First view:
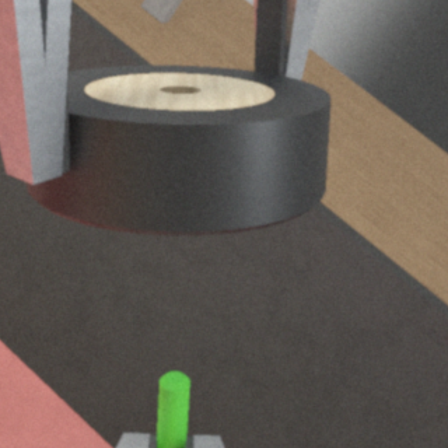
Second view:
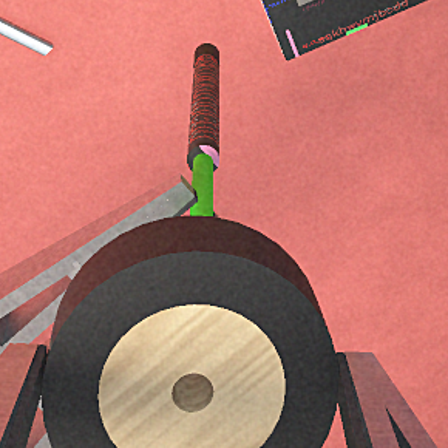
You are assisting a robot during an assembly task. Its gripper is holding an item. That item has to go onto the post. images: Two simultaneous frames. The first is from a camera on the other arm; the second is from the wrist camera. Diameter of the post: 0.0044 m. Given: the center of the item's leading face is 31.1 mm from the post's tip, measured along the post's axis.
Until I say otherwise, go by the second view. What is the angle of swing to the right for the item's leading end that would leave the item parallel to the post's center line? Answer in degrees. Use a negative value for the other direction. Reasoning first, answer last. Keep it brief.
Leading end at [188, 342]
10 mm back along its center line: [191, 379]
If it were straight, that would be at [186, 385]
The difference has a component of 4.8 px to the right
At about 7.25 px/mm, that's 4.8 / 7.25 = 0.7 mm
Its rear end leans asin(0.7 / 10) = 4° that way, so its leading end points to the left
So: 4
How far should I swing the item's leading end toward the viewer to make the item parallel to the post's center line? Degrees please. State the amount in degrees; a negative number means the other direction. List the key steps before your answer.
If it were straight, the item would be seen about 34° from end-on
It's seen about 29° from end-on
Its rear end leans 34 - 29 = 5° toward the viewer, so its leading end points away from the viewer
So: 5
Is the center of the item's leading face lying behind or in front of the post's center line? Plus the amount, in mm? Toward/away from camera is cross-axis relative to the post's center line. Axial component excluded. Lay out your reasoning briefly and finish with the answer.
The second view: leading end at [188, 342], post at [200, 240]
The first view: leading end at [178, 185], post at [175, 377]
Let g be the gap along the axis, d the offset away from the second view's camera, and s the offset to the right in the second view
s ≈ -1.2 mm
In the second view it looks 14.6 mm out along the axis: 0.48 g + 0.88 d + 0.01 s = 14.6
In the first view it looks 24.7 mm out along the axis: 0.81 g - 0.39 d + 0.44 s = 24.7
Solving: g = 31.0 mm, d = -0.3 mm
So: 0.3 mm in front
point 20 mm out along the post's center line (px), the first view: [181, 256]
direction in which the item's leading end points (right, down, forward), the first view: [-0.04, 0.98, 0.18]
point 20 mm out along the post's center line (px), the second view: [198, 302]
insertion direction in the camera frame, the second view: [-0.03, -0.23, 0.97]
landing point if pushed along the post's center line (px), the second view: [193, 239]
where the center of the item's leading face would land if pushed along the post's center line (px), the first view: [167, 380]
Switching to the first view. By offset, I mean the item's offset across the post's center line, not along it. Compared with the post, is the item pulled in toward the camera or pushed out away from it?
Pulled in
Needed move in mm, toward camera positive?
-0.8 mm
